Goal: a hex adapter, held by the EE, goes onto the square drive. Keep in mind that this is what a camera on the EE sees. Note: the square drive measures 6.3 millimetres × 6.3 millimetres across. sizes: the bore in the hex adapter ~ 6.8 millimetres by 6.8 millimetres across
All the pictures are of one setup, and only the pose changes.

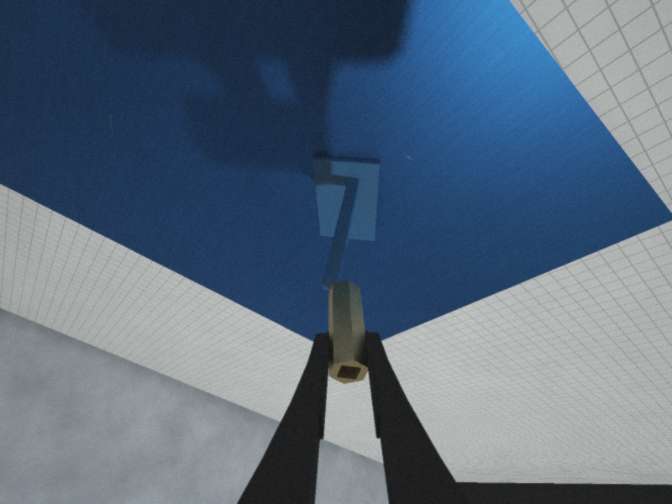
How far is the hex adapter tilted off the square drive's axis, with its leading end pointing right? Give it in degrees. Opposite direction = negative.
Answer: -9
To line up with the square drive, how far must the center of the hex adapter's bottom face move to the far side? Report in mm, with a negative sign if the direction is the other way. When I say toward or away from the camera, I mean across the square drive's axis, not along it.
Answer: 1
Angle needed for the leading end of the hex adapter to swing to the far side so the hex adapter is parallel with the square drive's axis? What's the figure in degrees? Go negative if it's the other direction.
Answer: -12
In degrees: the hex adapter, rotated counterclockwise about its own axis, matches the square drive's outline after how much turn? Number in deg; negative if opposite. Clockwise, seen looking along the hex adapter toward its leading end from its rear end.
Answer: 15
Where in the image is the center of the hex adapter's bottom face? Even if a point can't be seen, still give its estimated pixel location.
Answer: (344,290)
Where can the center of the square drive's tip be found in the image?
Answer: (330,285)
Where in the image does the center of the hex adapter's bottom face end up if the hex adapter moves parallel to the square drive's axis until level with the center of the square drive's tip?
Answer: (344,287)

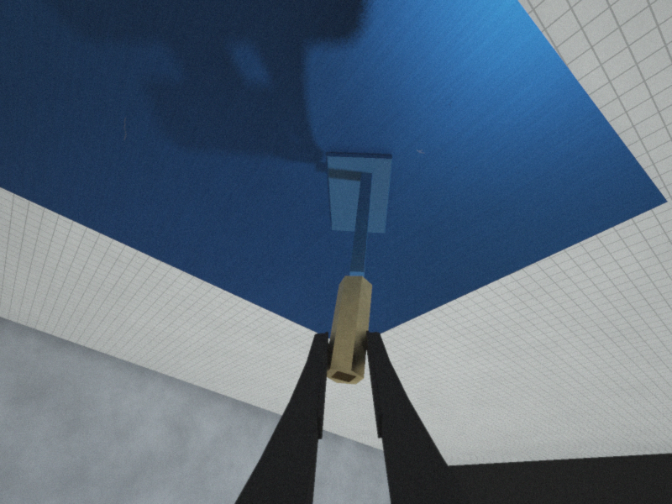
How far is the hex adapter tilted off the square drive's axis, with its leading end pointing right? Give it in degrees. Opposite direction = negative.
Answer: 1
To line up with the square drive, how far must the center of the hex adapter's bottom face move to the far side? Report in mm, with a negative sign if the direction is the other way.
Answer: 8
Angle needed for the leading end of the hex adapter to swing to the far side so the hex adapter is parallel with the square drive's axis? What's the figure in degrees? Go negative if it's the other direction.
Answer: 0
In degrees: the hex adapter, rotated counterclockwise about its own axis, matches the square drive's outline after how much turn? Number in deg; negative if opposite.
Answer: 22
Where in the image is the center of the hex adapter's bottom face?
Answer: (355,284)
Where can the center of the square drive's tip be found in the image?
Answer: (356,276)
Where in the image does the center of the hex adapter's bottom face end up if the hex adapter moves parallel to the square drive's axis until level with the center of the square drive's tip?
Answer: (357,264)

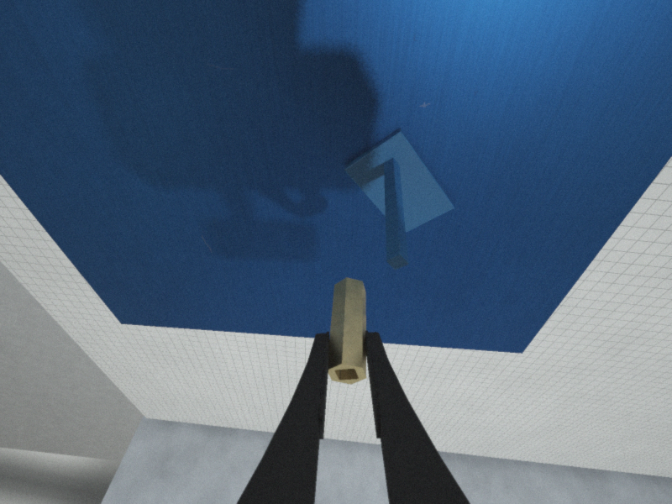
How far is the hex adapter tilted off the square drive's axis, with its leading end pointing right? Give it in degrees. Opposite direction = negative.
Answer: -2
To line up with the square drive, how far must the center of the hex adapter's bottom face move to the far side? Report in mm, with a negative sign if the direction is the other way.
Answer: -13
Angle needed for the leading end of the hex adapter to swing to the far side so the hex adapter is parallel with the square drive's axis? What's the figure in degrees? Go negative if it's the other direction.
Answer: -3
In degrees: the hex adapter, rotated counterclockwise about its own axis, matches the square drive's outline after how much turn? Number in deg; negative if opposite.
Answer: 25
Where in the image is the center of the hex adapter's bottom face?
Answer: (350,288)
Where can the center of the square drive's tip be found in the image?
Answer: (397,262)
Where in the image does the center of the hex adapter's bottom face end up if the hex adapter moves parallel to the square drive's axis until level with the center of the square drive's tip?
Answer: (350,283)

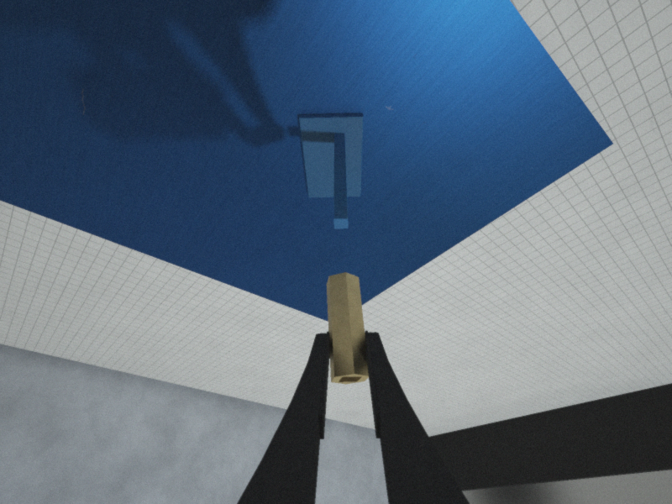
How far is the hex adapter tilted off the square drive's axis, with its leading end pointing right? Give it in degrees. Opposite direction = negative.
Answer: -3
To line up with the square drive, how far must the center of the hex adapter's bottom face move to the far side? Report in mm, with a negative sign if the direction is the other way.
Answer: -1
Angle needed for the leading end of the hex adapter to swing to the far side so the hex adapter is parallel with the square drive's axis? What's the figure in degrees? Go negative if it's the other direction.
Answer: 6
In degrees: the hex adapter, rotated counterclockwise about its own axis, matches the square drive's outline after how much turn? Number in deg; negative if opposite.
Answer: 12
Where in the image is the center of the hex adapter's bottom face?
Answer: (342,280)
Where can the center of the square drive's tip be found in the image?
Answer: (341,223)
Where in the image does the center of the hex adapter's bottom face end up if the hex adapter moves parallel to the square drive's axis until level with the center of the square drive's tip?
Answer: (341,225)

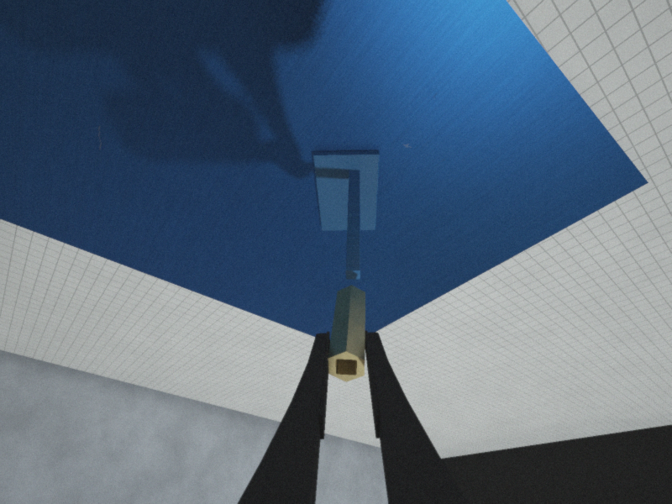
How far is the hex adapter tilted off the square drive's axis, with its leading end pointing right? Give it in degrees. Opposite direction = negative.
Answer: 2
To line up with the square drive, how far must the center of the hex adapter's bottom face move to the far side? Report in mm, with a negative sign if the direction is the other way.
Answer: -3
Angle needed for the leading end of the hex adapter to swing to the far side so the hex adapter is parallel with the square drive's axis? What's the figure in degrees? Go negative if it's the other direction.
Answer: -21
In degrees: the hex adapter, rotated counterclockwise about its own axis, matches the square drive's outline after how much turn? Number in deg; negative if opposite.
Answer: 1
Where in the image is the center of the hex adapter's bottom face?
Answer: (351,298)
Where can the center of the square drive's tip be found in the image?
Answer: (353,274)
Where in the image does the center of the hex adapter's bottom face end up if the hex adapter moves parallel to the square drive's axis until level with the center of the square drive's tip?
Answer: (351,278)

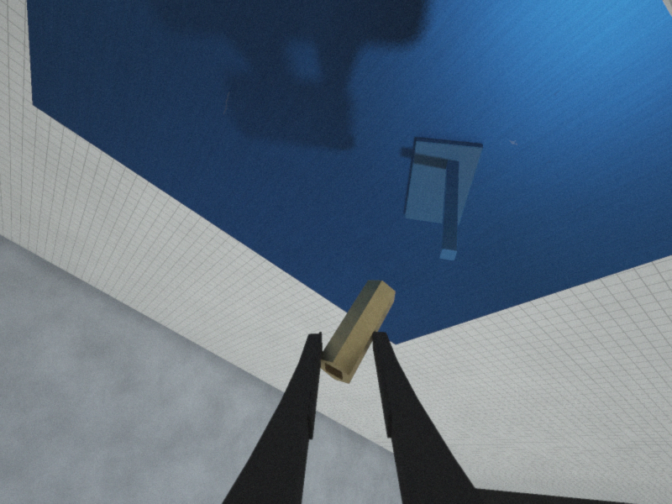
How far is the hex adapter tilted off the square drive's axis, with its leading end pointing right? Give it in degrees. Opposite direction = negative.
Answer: 15
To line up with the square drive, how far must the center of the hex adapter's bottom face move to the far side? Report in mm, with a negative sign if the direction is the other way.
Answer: 4
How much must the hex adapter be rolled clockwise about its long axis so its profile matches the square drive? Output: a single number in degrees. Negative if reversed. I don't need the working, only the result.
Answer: 0
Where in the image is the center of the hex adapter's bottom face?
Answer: (381,290)
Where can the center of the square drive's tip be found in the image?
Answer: (448,254)
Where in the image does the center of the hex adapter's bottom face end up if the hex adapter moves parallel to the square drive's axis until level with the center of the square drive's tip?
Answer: (391,242)

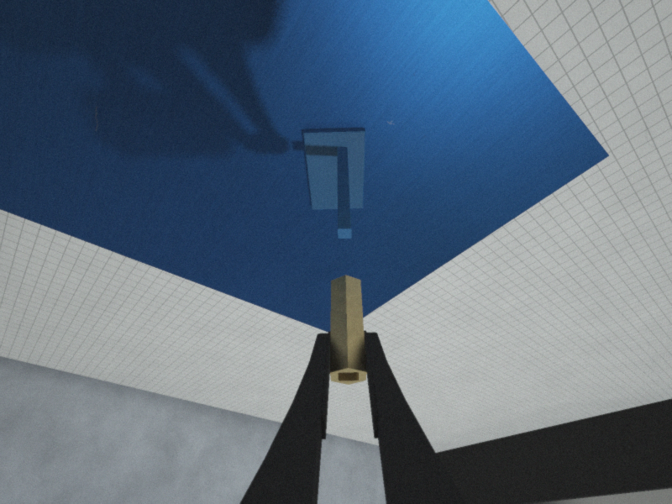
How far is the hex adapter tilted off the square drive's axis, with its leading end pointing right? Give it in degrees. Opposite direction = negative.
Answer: 0
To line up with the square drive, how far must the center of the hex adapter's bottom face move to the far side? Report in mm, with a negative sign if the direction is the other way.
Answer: 0
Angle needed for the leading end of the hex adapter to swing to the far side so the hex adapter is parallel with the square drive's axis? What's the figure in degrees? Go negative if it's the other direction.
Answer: 0
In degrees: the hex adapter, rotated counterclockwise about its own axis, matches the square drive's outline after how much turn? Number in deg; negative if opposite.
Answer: 0
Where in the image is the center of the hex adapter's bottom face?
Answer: (345,284)
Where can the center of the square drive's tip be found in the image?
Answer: (344,233)
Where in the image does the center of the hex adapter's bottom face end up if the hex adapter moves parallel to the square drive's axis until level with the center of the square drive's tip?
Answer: (344,233)

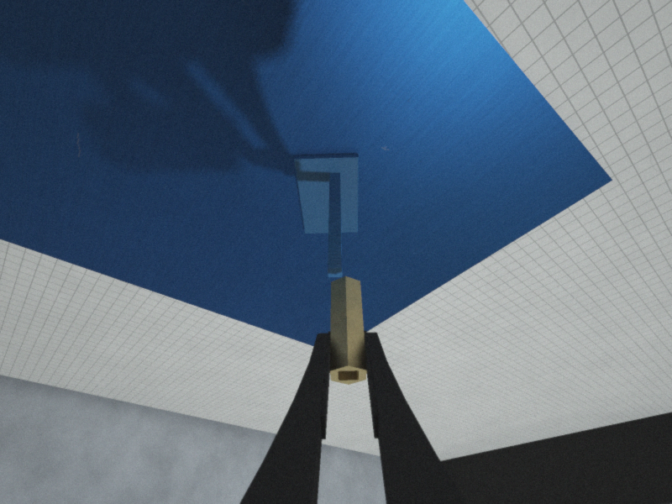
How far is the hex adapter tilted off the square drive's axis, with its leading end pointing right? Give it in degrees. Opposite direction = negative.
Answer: 0
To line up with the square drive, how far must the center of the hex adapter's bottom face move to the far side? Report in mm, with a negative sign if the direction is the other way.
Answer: 5
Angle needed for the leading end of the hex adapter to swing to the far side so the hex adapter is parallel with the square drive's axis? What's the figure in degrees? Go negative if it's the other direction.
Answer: -3
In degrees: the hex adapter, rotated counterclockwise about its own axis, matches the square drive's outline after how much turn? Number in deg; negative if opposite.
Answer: 0
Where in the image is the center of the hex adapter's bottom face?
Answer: (345,286)
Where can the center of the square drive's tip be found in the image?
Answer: (334,272)
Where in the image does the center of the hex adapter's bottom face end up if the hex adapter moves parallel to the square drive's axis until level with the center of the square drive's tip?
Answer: (345,264)
